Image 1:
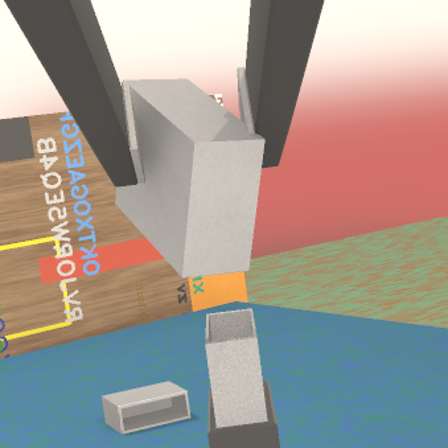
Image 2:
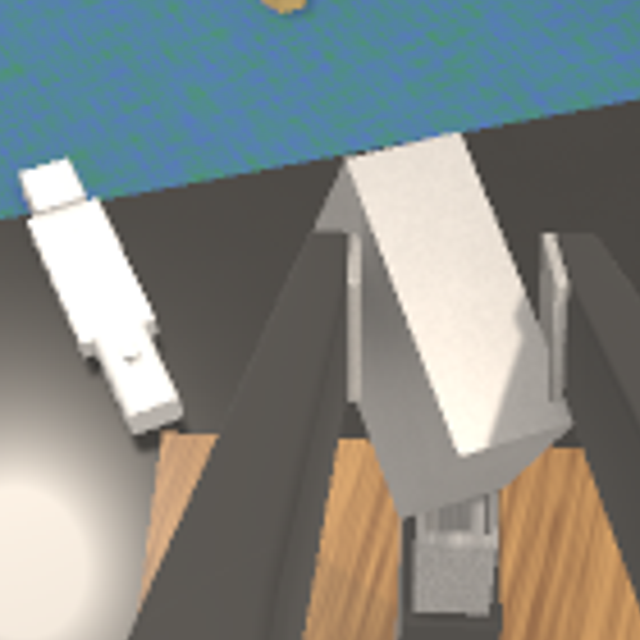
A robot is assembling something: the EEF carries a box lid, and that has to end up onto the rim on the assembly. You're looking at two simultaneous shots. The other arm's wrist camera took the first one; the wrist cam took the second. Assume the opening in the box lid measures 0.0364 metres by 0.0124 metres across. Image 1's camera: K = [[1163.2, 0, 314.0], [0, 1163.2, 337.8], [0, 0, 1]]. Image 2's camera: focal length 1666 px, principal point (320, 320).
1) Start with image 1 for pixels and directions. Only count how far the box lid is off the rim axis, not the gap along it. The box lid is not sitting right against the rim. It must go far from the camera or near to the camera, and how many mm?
Far from the camera, by 3 mm.
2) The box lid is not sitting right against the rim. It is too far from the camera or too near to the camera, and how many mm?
Too near to the camera, by 3 mm.
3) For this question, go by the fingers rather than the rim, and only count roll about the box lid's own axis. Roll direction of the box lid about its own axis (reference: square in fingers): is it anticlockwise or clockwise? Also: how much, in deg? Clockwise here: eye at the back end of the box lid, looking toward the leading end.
21 degrees anticlockwise
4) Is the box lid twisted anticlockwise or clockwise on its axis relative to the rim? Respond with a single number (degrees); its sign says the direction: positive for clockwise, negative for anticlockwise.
-24
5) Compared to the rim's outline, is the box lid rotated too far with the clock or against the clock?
against
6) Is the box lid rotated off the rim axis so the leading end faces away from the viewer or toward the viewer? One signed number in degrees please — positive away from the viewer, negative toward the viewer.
18
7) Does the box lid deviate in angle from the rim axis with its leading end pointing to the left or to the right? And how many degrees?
12 degrees left
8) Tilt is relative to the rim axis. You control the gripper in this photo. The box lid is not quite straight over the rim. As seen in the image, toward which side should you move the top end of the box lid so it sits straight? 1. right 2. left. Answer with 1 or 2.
2
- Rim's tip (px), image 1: (230, 325)
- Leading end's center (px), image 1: (179, 236)
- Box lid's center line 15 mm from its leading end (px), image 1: (184, 174)
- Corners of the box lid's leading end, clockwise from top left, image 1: (115, 204), (176, 200), (248, 271), (181, 278)
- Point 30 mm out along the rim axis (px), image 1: (213, 196)
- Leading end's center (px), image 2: (401, 369)
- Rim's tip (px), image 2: (457, 443)
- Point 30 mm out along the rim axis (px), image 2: (468, 315)
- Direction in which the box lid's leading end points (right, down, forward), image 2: [-0.19, 0.36, 0.91]
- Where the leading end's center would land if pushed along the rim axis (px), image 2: (398, 461)
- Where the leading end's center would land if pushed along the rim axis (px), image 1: (192, 332)
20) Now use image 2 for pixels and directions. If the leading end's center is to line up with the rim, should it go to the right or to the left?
Right
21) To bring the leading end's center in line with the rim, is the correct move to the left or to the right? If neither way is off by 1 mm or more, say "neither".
Right
